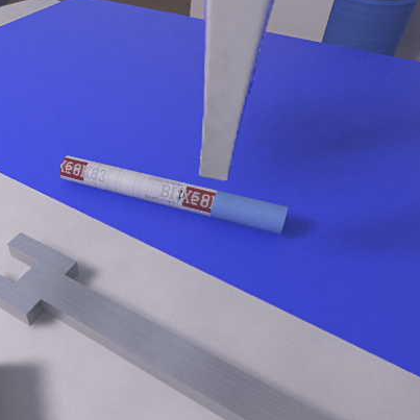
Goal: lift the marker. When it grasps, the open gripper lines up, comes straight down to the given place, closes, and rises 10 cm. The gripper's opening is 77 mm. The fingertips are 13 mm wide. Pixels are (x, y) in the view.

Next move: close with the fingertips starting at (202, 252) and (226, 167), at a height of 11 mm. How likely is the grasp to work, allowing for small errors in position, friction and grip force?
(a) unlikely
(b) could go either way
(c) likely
b
